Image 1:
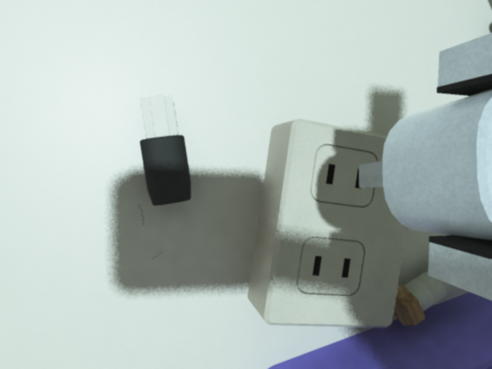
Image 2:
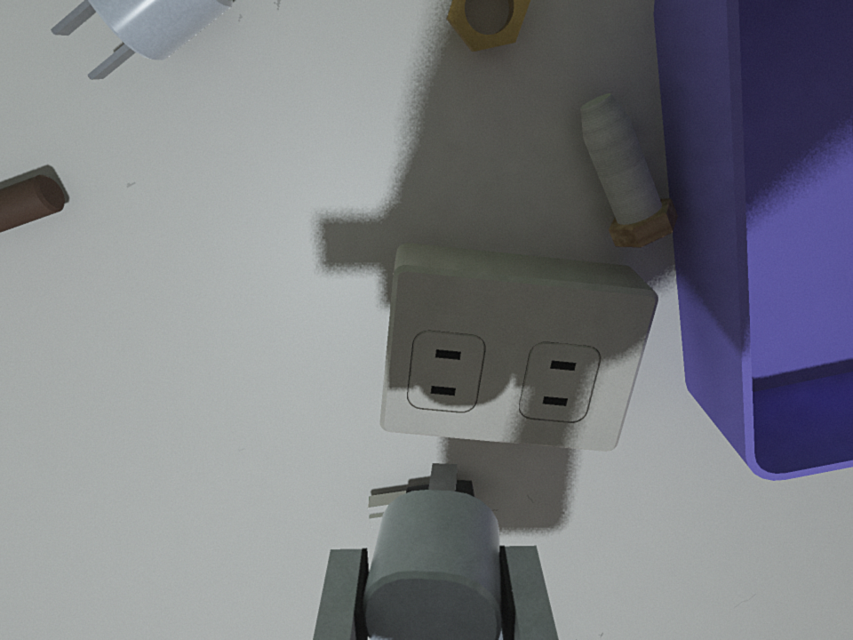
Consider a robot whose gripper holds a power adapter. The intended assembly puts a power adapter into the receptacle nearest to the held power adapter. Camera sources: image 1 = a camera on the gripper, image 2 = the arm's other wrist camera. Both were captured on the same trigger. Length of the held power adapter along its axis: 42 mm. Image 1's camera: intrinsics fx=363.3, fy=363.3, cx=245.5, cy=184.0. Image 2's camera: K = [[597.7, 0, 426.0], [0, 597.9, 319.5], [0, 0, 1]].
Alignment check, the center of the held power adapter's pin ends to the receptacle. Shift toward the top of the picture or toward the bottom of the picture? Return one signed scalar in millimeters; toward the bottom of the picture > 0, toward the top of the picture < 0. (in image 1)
0.8
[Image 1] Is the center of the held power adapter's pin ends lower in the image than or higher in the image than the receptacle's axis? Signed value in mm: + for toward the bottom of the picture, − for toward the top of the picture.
-0.8
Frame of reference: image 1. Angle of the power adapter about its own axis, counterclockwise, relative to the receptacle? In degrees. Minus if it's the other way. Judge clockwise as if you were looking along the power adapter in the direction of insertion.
7
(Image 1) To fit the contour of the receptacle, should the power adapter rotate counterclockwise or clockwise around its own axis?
clockwise
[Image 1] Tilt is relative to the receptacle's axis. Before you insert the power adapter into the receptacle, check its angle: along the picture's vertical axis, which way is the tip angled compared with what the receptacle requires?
Down
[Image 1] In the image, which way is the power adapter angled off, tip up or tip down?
Tip down
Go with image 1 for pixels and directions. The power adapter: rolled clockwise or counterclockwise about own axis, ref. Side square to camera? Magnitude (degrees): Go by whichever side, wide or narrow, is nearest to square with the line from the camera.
5° clockwise
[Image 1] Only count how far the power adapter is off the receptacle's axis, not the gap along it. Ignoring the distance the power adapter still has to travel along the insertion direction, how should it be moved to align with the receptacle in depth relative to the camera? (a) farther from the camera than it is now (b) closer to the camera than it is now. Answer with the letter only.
a
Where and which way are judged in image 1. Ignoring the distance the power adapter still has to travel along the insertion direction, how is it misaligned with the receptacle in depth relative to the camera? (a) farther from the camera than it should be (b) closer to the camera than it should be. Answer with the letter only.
b
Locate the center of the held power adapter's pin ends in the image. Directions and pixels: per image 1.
(380, 176)
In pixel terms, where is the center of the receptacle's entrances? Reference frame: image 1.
(345, 176)
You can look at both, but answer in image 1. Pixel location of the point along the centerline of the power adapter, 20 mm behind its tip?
(437, 171)
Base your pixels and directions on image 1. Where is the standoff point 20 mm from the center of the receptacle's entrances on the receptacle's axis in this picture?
(377, 178)
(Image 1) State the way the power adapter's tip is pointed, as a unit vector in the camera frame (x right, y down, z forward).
[-0.28, 0.03, 0.96]
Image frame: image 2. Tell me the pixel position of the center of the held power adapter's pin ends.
(445, 485)
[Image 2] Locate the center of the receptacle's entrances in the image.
(445, 372)
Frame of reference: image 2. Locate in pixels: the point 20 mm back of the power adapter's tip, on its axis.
(439, 542)
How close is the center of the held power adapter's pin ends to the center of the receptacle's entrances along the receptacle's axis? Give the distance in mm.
38.2 mm
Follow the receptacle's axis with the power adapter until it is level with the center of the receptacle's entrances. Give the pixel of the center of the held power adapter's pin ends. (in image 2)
(441, 406)
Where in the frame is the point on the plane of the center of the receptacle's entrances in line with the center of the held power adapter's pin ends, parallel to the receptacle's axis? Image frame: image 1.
(317, 172)
